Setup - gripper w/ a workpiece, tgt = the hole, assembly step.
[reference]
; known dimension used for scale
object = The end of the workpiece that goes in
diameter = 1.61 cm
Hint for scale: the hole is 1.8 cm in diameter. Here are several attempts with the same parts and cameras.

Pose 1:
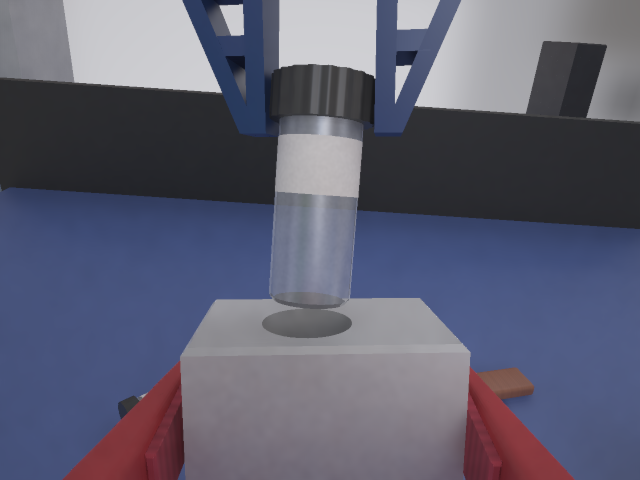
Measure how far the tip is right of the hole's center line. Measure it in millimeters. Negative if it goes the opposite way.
0.4
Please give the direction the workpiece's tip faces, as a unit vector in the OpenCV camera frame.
[-0.07, 0.99, 0.10]

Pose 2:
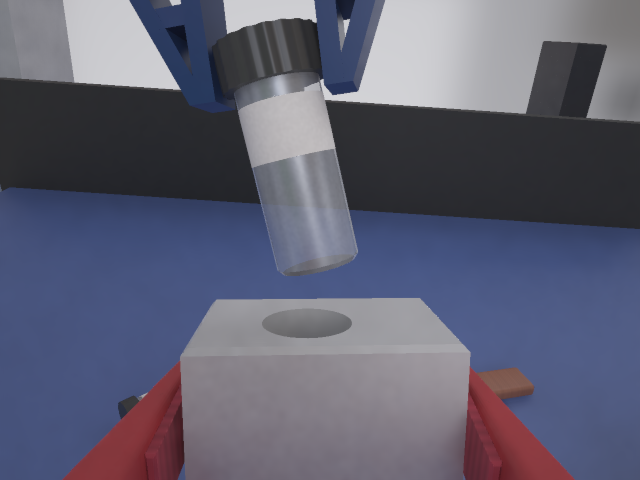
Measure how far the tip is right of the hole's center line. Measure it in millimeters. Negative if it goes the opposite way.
2.3
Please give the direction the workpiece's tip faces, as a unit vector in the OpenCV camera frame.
[0.22, 0.96, 0.14]

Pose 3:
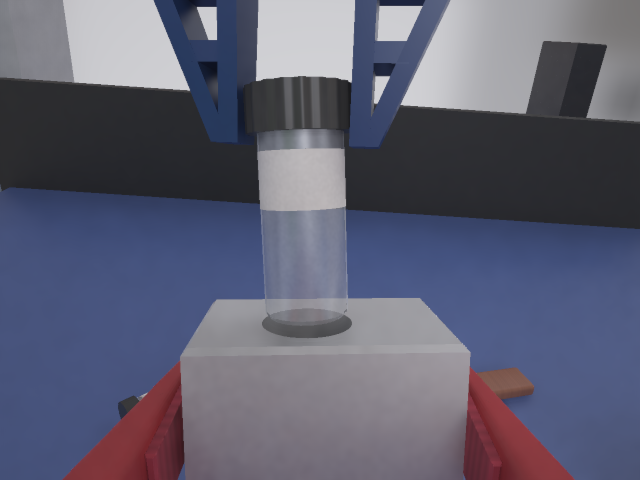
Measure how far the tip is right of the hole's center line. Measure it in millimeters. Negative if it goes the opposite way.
0.0
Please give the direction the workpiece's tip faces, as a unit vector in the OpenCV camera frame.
[0.03, 0.99, 0.15]
